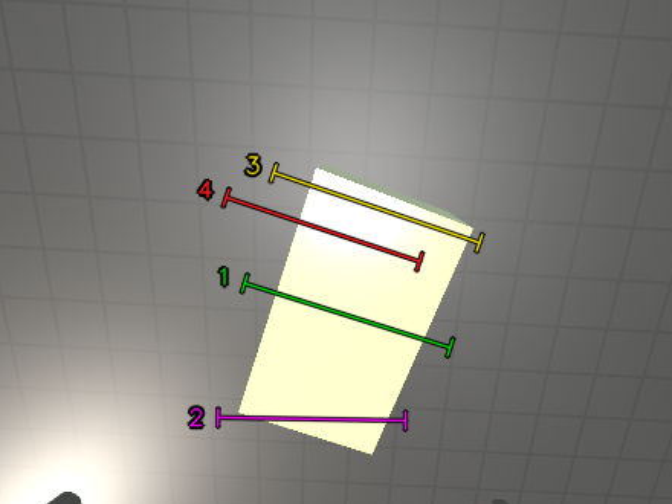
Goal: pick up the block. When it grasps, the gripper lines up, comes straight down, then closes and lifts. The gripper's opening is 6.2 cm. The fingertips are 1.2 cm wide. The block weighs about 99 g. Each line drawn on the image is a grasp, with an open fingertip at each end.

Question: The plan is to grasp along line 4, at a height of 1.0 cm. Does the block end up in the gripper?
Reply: No.
